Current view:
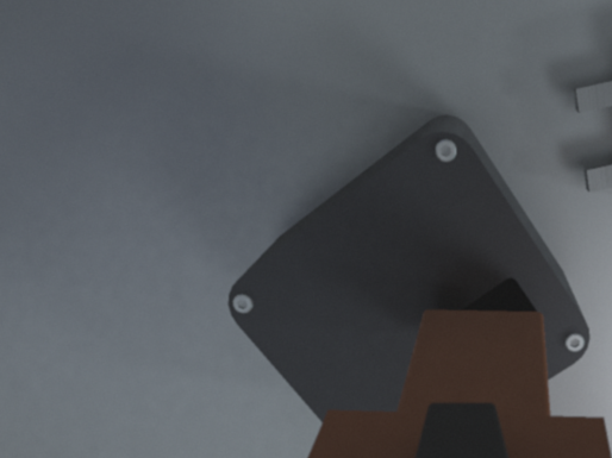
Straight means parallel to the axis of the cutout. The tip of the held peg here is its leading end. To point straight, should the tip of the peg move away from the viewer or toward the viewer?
away
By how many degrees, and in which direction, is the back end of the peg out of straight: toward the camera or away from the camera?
4°, away from the camera
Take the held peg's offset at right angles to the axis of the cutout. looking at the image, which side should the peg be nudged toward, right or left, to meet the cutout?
left
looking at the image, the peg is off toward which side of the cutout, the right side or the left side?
the right side
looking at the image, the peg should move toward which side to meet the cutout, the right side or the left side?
the left side
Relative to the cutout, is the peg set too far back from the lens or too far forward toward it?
Too far forward toward the lens, 2.1 mm.
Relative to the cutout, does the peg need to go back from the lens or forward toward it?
Back from the lens, 2.1 mm.
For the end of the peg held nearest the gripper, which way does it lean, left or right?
left
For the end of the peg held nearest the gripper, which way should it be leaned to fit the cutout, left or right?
right
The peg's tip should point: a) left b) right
a
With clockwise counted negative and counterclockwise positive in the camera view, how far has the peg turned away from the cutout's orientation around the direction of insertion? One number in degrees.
-35°
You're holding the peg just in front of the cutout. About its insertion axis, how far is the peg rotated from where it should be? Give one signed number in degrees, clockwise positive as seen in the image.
+35°
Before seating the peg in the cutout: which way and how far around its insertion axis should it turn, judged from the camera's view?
counterclockwise 35°
